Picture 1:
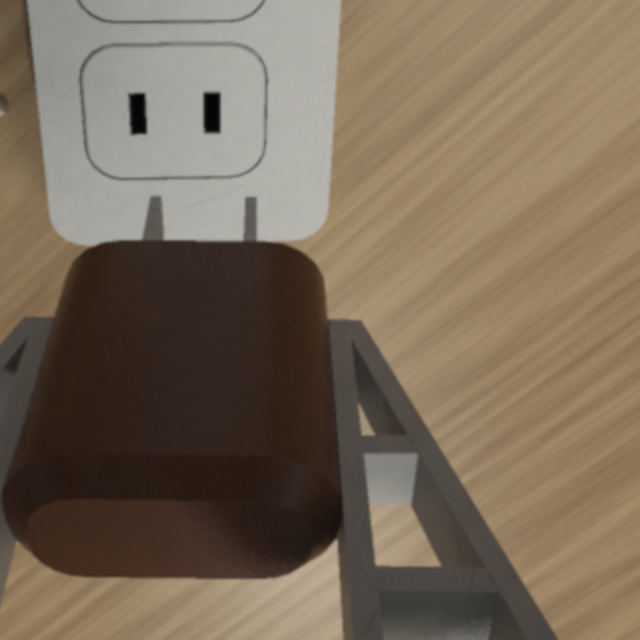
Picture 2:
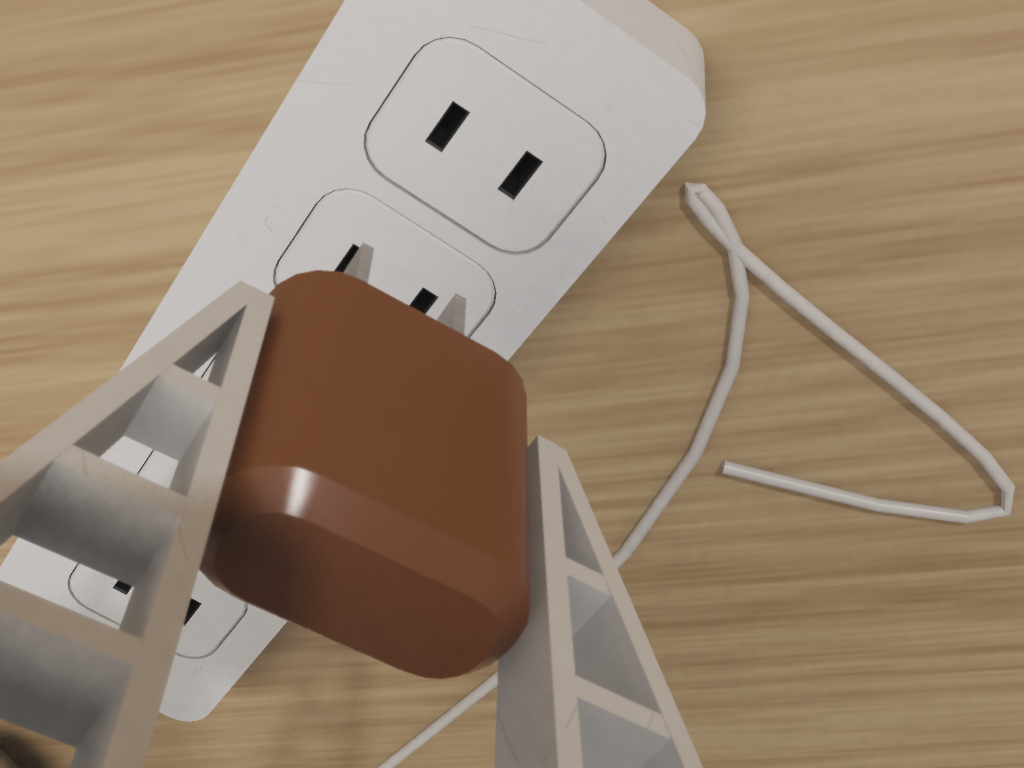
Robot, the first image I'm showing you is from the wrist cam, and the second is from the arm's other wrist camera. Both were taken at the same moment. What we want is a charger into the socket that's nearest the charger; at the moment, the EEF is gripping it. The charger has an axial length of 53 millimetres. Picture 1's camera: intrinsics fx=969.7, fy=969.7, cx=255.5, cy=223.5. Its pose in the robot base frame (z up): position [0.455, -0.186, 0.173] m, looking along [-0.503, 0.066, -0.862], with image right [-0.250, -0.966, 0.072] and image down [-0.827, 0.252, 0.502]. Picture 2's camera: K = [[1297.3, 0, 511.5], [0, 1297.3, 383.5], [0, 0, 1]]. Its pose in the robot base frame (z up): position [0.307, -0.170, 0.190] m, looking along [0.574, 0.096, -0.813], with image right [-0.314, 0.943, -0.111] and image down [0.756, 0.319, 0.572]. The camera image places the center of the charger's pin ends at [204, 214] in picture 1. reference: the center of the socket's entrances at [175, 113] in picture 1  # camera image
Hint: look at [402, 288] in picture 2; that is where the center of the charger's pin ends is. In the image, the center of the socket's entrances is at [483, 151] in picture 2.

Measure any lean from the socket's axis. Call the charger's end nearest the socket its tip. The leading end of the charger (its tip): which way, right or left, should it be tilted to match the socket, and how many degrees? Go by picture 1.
Left, 5°
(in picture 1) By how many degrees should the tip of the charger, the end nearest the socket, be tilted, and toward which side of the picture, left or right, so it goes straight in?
5° to the left
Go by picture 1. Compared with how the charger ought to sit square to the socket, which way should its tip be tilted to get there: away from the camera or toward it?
Away from the camera
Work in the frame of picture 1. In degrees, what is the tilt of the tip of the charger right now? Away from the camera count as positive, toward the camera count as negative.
-4°
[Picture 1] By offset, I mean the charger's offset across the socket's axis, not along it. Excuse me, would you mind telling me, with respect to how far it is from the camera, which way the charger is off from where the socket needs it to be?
Too near the camera
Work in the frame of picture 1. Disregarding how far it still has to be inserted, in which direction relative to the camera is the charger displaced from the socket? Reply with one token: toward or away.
toward
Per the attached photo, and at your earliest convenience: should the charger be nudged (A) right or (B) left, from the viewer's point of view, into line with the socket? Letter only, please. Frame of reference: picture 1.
B
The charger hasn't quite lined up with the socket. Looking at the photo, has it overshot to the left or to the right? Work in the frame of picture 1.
It has overshot to the right.
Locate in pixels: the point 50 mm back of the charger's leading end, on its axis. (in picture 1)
[172, 511]
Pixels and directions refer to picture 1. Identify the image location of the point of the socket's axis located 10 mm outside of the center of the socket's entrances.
[175, 138]
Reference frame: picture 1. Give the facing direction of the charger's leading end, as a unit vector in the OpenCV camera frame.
[0.01, -0.56, 0.83]
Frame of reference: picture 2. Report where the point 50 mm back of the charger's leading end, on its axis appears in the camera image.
[362, 573]
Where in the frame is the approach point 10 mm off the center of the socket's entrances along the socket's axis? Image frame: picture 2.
[474, 182]
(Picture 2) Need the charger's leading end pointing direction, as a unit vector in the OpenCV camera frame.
[0.00, -0.56, 0.83]
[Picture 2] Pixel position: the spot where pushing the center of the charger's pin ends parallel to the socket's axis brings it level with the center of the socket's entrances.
[451, 148]
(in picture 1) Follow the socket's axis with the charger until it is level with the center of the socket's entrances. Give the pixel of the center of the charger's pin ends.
[198, 100]
